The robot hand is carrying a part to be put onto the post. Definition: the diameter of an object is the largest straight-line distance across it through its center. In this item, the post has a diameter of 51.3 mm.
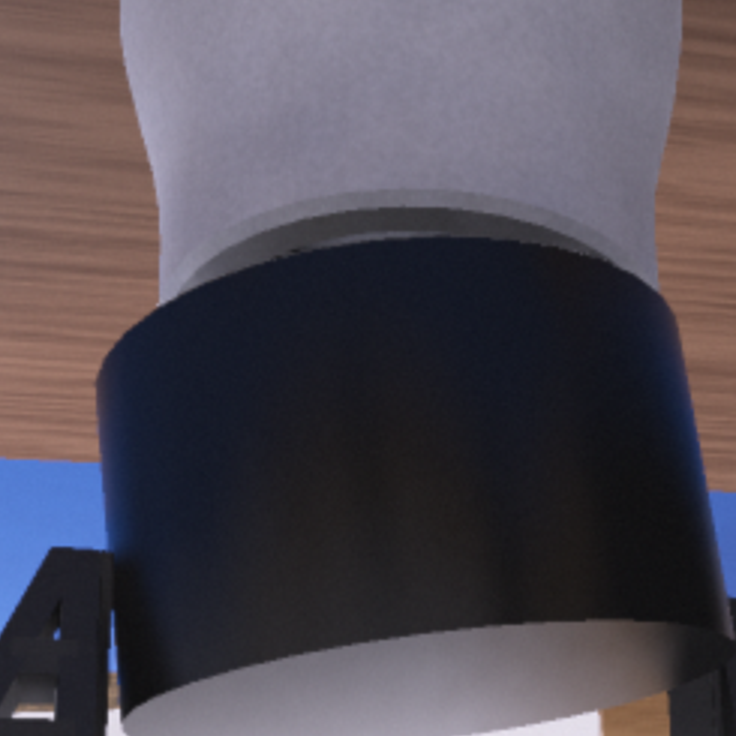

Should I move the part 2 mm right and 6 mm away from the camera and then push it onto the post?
No. Swing the part's back end 6° left and 2° toward the camera, pivoting on its leading end. Then make that move, and slide it straight on.
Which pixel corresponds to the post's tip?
(413, 347)
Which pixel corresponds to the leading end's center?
(395, 388)
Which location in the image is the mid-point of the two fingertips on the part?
(420, 588)
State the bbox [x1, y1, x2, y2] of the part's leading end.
[95, 234, 678, 489]
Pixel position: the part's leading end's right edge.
(673, 360)
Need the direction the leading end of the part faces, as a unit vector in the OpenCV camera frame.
[-0.14, -0.97, 0.20]
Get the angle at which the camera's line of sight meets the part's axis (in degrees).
66°
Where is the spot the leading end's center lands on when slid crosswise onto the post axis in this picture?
(415, 414)
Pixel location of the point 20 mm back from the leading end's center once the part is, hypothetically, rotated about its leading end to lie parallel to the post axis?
(399, 584)
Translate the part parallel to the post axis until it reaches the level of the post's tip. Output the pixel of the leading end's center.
(393, 319)
